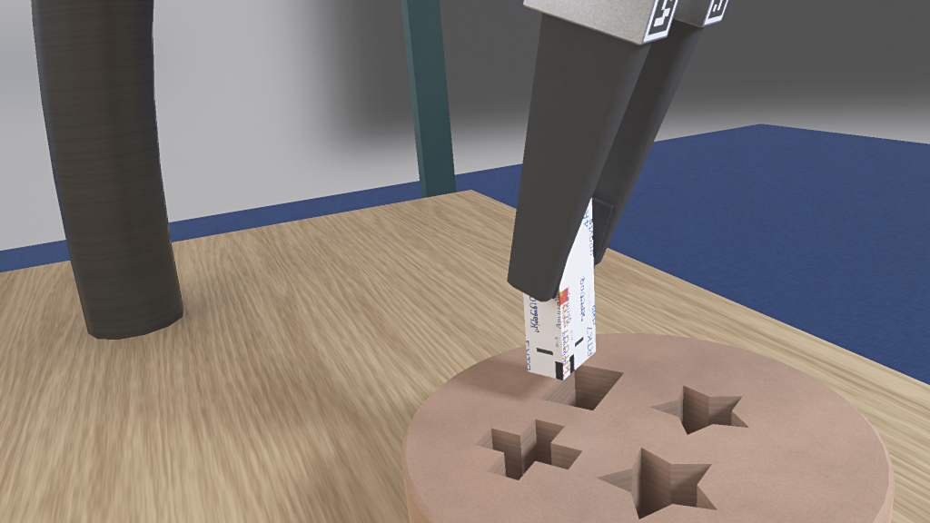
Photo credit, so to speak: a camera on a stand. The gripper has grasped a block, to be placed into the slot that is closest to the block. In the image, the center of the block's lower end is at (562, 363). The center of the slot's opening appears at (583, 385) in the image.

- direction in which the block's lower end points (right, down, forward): [0.08, 0.94, 0.33]
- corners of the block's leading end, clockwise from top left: (531, 372), (562, 347), (592, 353), (562, 380)
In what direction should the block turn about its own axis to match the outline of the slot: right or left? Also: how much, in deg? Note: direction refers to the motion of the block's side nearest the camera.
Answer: 4° right
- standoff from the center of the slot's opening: 12 mm
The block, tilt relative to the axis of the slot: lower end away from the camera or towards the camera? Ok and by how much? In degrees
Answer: 1° away
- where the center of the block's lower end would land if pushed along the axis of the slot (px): (563, 392)
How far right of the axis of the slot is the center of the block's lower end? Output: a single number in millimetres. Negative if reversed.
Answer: -7
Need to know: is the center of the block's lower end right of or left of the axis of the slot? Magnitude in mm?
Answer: 7 mm left
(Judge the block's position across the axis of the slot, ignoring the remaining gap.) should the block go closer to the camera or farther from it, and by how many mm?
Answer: farther from the camera, 5 mm
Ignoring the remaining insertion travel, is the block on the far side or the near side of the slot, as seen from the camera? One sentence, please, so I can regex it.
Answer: It is on the near side.
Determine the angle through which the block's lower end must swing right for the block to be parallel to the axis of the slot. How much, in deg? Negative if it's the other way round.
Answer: 0
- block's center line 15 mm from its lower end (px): (560, 326)
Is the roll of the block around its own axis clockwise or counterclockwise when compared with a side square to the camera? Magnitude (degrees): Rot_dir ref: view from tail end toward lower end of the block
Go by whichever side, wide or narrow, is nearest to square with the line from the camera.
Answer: 30° clockwise
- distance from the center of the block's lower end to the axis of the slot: 9 mm
